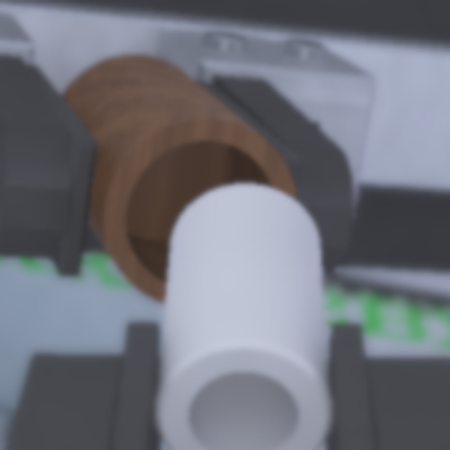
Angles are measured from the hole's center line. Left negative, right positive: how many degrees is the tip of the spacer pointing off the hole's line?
16°

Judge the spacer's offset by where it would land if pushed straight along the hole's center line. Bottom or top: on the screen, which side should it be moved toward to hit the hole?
bottom

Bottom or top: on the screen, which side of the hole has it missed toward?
top

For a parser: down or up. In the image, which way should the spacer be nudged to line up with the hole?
down

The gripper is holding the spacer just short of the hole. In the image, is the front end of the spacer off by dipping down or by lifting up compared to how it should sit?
up

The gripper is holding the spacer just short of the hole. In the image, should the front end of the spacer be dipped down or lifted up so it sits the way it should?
down

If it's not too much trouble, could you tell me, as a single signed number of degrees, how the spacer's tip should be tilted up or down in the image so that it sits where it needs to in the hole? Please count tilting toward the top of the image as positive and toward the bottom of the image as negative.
-12°

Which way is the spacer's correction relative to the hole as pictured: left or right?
Right
